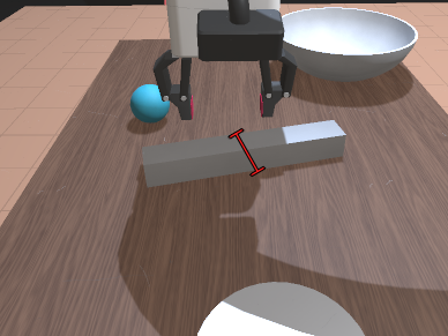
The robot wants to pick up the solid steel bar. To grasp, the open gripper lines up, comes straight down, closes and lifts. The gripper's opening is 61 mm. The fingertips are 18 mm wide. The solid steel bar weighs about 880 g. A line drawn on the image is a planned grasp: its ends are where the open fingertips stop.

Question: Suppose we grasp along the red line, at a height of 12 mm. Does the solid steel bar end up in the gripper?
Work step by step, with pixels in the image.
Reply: Open fingertips: (236, 133) and (257, 171)
Way in: clear.
The fingers overlap it by 11 mm from their tips.
Width at the pads: 27 mm
Once gripped, the pads press on it head-on.
Weight: about 880 g
Center of mass: (245, 151), 1 mm horizontally from the middle of where it's gripped
The pads can hold that.
Answer: Yes
